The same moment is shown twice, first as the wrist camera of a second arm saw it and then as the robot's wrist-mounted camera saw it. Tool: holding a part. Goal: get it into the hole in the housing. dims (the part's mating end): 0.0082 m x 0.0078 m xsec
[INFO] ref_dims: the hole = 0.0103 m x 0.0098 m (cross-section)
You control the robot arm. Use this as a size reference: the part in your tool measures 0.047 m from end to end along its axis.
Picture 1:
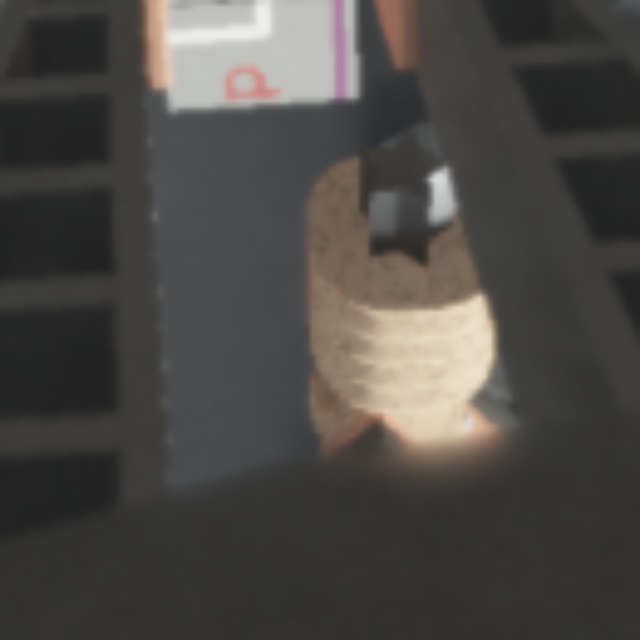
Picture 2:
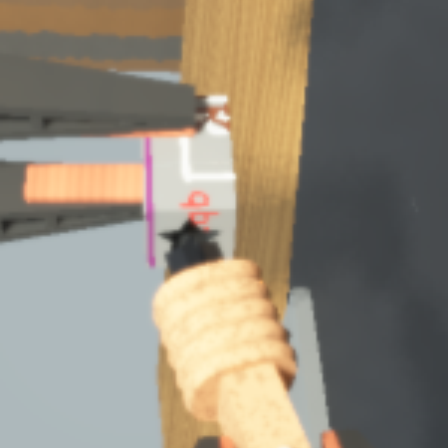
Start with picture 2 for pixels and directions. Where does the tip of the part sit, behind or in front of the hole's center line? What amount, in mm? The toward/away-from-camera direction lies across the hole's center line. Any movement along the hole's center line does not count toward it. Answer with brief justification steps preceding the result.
Picture 2: tip at (189, 252), hole at (189, 238)
Picture 1: tip at (406, 167), hole at (254, 52)
Let g be the gap along the axis, d the offset away from picture 2's camera, and s the offset to the right in picture 2
s ≈ -0.1 mm
In picture 2 it looks 1.9 mm out along the axis: 0.8 g + 0.6 d = 1.9
In picture 1 it looks 12.3 mm across the axis (right is positive): -1.0 d - 0.03 s = 12.3
Solving: g = 11.6 mm, d = -12.3 mm
=> 12.3 mm in front
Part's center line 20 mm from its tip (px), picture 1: (398, 312)
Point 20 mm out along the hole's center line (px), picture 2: (195, 345)
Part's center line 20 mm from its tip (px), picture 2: (234, 366)
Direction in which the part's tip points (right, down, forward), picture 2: [-0.28, -0.79, 0.55]
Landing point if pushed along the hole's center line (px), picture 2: (186, 189)
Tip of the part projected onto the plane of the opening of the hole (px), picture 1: (404, 46)
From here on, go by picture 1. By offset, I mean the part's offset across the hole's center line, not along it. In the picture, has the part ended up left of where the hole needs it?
No
